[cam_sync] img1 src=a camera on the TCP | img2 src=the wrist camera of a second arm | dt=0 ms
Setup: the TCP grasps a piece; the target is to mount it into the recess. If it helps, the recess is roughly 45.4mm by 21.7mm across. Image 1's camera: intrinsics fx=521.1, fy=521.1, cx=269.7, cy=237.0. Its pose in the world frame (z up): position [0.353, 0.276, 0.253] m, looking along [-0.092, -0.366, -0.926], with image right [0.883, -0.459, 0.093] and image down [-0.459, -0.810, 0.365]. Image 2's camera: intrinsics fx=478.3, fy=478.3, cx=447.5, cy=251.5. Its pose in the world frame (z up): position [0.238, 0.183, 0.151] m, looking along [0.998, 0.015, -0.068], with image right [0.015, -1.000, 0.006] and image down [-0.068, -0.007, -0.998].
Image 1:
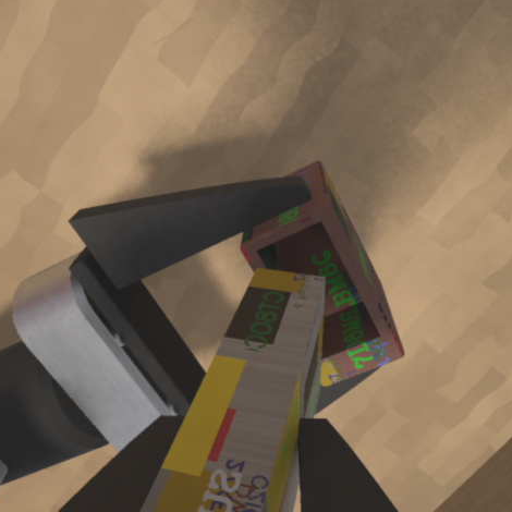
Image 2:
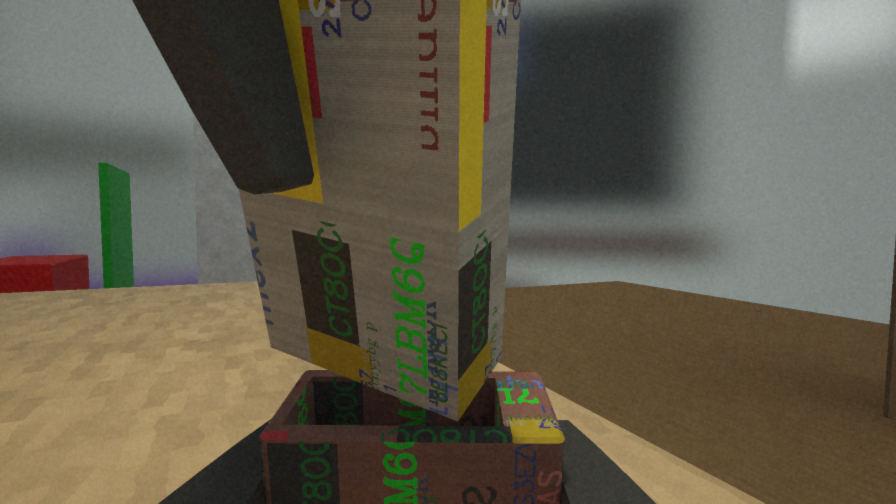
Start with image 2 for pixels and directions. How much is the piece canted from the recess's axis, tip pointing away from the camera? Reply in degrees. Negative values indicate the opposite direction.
14
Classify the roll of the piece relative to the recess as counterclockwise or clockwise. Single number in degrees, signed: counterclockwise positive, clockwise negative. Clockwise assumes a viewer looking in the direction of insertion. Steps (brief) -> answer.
Across its tip, its midline runs from [307, 328] to [477, 388]
Matched to the recess, that would run from [282, 355] to [486, 356]
So it's rolled about 27° clockwise
Final answer: -27
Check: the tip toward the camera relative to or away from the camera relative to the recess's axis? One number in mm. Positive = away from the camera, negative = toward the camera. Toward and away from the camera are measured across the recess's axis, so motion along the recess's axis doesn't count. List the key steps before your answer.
Image 2: tip at [384, 355], recess at [398, 398]
Image 1: tip at [290, 331], recess at [320, 295]
Let g be the gap along the axis, d the offset away from image 2's camera, and s the offset to the right in image 2
s ≈ -2.8 mm
In image 2 it looks 8.4 mm out along the axis: 0.88 g + 0.48 d + 0.01 s = 8.4
In image 1 it looks -9.8 mm across the axis (right is positive): 0.89 d + 0.46 s = -9.8
Solving: g = 14.8 mm, d = -9.6 mm
Final answer: -9.6
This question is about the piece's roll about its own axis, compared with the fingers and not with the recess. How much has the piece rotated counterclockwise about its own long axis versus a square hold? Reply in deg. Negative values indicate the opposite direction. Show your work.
Across its tip, its midline runs from [307, 328] to [477, 388]
Square in the fingers, that would run from [308, 327] to [476, 389]
So it's rolled about 1° counterclockwise
Final answer: 1
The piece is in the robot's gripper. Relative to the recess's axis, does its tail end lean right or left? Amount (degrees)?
left, 2°
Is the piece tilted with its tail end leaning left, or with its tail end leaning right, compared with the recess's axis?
left
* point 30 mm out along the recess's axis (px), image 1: [327, 355]
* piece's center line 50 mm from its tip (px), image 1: [240, 487]
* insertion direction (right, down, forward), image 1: [0.03, -0.42, 0.91]
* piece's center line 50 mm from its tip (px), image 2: [364, 94]
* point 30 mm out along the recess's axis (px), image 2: [396, 269]
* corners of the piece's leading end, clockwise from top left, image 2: [277, 349], [333, 309], [495, 362], [455, 420]
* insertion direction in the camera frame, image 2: [0.00, 0.98, 0.20]
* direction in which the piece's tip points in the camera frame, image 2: [0.01, 0.90, 0.43]
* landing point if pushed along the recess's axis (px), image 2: [386, 422]
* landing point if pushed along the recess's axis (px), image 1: [290, 303]
